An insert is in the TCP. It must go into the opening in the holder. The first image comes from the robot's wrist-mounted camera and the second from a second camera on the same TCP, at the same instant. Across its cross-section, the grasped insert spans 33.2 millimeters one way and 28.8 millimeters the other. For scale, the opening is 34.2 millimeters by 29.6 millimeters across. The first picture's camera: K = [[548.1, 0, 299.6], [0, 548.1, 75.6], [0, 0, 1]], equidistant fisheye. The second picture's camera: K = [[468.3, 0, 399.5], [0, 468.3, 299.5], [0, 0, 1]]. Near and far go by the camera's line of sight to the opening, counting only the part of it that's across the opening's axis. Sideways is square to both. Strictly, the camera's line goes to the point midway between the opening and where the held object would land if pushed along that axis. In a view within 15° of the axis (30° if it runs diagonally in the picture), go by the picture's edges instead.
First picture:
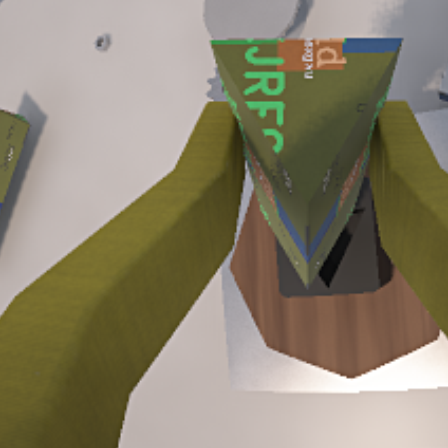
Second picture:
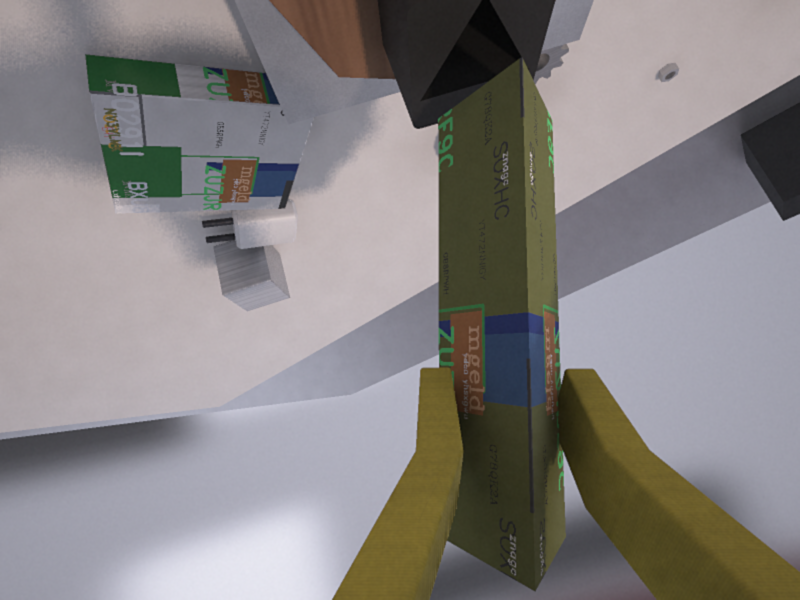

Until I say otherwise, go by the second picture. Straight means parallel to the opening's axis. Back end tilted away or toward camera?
away

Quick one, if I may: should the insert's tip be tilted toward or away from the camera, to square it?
Away

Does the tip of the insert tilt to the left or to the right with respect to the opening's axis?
Right

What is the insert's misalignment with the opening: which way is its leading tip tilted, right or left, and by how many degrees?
Right, 21 degrees
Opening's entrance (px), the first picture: [323, 238]
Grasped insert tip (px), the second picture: [502, 101]
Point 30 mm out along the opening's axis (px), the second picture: [517, 145]
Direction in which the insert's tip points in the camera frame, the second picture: [0.01, -0.99, 0.12]
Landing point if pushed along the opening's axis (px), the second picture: [483, 59]
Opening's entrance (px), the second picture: [477, 59]
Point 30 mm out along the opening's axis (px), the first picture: [299, 239]
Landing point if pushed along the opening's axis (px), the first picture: [319, 236]
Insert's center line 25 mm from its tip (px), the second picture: [504, 191]

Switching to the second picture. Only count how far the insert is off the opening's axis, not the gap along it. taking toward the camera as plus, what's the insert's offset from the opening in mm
-1.6 mm

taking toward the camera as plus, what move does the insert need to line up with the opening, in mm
+1.6 mm
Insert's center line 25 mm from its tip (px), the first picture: [307, 220]
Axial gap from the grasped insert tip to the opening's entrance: 15.1 mm
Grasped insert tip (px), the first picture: [307, 236]

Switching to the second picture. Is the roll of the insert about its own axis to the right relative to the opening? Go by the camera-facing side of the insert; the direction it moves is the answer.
Yes

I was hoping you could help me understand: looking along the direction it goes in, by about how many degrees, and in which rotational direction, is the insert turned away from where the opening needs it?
3° clockwise

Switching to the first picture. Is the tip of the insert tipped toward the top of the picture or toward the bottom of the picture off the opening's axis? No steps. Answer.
Down
